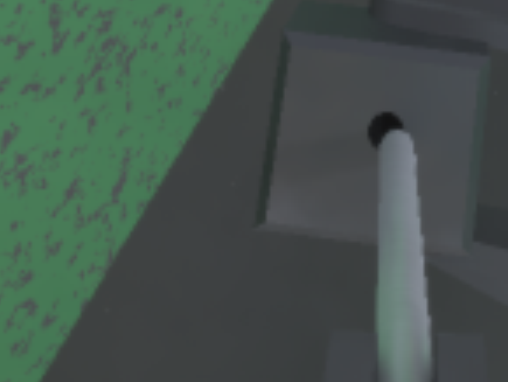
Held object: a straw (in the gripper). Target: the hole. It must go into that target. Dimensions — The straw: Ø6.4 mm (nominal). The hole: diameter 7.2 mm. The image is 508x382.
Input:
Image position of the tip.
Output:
(396, 148)

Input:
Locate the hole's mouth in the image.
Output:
(386, 131)

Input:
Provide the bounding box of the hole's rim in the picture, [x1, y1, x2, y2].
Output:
[368, 112, 404, 152]

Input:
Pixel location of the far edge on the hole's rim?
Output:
(384, 151)

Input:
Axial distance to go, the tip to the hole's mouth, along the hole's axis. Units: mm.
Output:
3 mm

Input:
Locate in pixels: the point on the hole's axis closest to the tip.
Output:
(385, 137)

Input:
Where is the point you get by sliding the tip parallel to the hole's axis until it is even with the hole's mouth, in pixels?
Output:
(397, 142)

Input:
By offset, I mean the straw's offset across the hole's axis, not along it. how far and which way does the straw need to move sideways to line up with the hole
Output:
2 mm left

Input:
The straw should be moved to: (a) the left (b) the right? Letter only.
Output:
a

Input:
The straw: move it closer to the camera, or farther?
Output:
Closer

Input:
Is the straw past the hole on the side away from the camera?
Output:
Yes

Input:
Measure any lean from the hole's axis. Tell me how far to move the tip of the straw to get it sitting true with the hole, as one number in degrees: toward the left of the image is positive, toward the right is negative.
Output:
-2°

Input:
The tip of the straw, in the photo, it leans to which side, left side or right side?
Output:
left

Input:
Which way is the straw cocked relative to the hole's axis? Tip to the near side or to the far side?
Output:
Far side

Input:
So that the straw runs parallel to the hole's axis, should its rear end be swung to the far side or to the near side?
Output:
Far side
